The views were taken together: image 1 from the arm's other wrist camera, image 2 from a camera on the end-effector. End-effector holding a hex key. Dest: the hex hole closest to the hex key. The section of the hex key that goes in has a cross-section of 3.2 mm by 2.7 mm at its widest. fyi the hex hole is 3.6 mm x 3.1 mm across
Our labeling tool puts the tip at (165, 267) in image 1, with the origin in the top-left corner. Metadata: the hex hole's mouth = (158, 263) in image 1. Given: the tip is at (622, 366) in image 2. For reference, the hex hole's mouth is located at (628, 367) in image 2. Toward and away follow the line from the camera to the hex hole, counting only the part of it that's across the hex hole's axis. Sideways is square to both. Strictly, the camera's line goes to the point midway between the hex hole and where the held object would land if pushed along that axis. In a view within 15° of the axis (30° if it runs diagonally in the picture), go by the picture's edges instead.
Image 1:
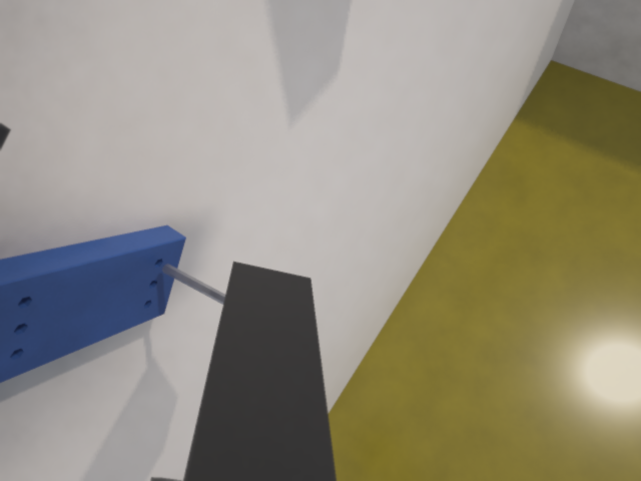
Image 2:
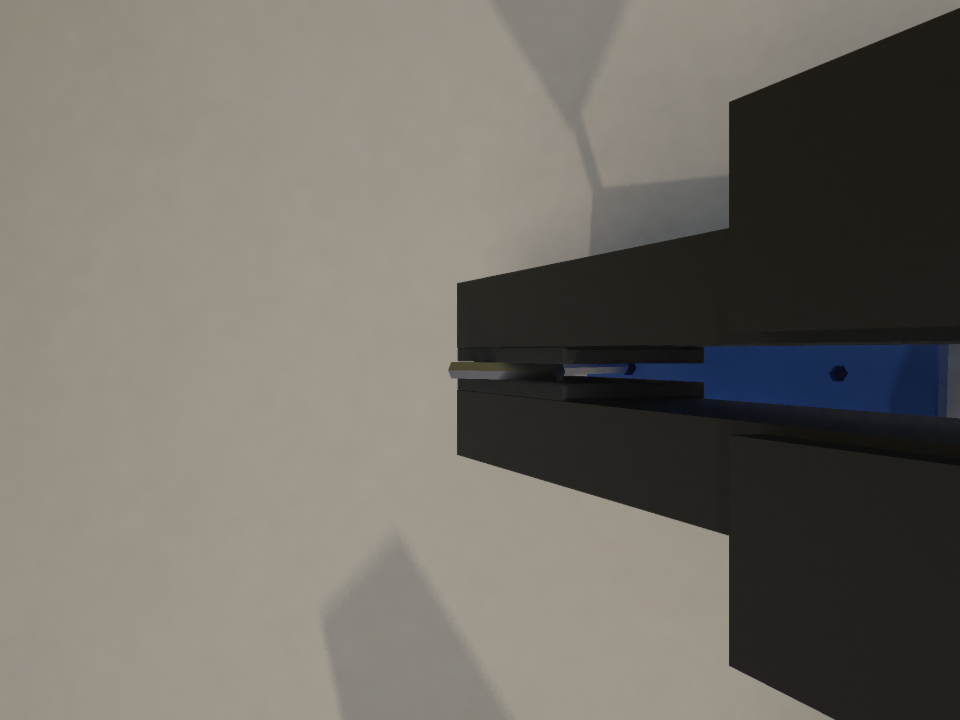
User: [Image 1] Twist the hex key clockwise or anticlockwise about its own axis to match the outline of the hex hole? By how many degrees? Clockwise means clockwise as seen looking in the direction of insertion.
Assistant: Clockwise, 1°
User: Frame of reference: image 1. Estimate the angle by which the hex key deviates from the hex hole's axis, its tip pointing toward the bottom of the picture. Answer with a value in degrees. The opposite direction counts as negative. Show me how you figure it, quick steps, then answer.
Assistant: Tip at (165, 267)
20 mm back along its center line: (213, 293)
If it were straight, that would be at (210, 299)
The difference has a component of 6.2 px toward the top of the picture
At about 3.31 px/mm, that's 6.2 / 3.31 = 1.9 mm
Its tail end leans asin(1.9 / 20) = 5° that way, so its tip points toward the bottom of the picture
So: 5
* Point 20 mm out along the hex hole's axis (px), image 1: (203, 294)
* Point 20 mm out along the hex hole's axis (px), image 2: (584, 360)
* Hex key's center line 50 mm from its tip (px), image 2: (480, 369)
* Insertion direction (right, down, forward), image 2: [0.57, 0.09, 0.82]
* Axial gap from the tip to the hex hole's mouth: 2.9 mm
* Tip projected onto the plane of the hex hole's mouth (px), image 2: (628, 367)
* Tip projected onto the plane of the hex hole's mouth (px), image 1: (158, 263)
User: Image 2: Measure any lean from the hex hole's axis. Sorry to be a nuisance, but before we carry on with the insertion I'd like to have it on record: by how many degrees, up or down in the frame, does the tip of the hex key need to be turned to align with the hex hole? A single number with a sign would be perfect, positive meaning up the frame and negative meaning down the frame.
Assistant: -5°
